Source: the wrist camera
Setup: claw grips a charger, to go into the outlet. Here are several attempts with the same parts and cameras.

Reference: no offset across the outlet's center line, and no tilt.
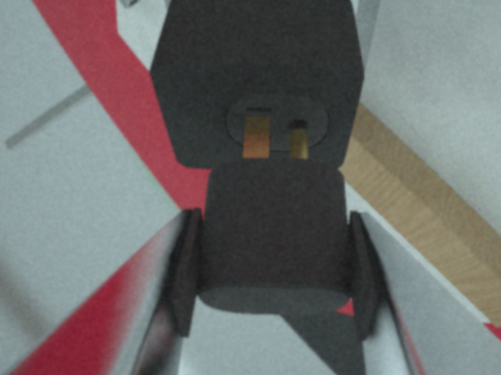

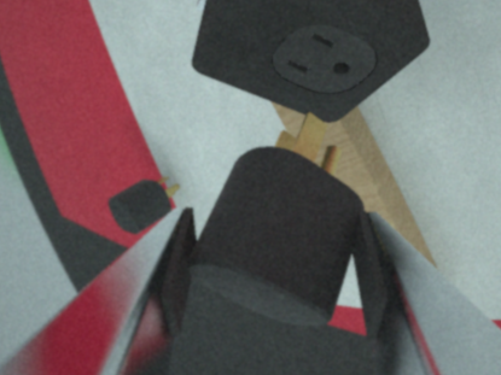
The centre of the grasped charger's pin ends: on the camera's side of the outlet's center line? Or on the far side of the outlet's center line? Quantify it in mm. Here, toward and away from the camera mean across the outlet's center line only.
9.5 mm to the far side
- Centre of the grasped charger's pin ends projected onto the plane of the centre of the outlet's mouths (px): [317, 83]

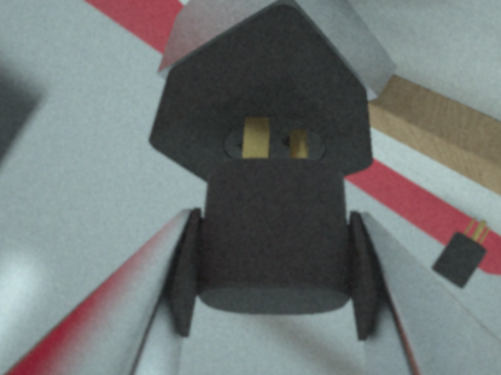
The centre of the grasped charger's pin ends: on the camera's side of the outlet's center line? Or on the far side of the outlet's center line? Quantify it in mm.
9.0 mm to the camera's side
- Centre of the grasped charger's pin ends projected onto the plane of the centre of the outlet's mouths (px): [277, 130]

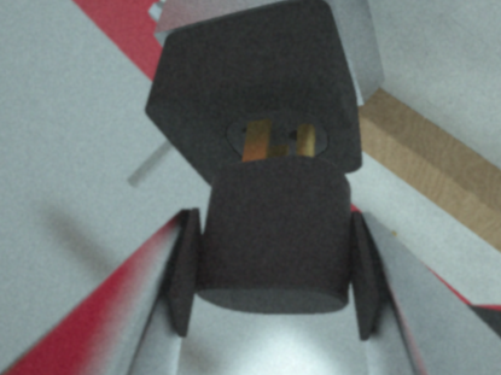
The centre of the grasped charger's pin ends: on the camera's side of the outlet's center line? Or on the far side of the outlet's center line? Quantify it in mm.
6.1 mm to the camera's side
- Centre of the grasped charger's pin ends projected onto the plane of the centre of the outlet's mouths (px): [286, 127]

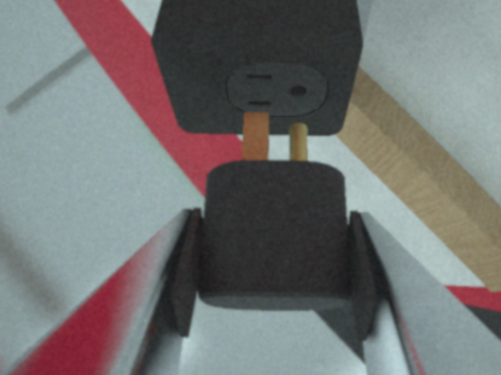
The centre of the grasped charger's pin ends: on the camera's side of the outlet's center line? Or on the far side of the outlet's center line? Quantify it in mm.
0.1 mm to the far side
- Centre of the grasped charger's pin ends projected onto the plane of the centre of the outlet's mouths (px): [276, 91]

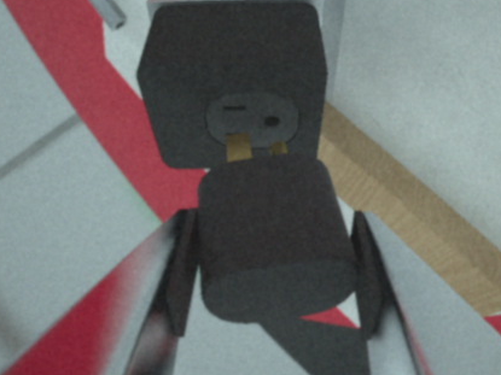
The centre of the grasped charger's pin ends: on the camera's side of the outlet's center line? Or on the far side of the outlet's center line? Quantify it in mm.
1.7 mm to the camera's side
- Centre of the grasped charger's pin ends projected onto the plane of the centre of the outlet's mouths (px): [257, 119]

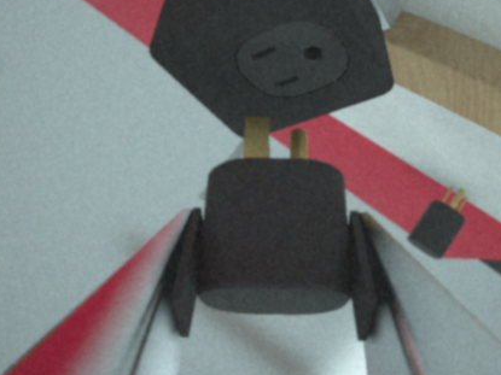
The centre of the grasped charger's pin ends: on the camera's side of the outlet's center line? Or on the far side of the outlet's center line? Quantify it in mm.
15.7 mm to the far side
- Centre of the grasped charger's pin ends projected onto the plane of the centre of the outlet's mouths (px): [277, 100]

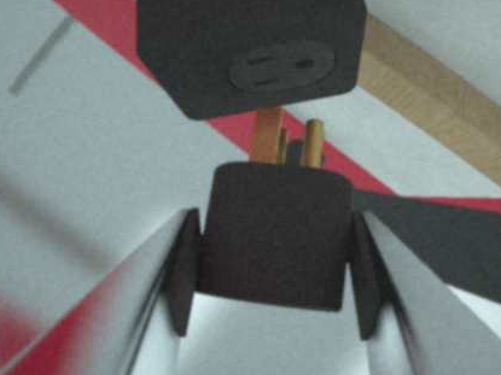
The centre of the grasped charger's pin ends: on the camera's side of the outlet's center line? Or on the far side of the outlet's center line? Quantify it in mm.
4.9 mm to the far side
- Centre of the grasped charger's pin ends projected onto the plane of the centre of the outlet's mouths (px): [284, 77]
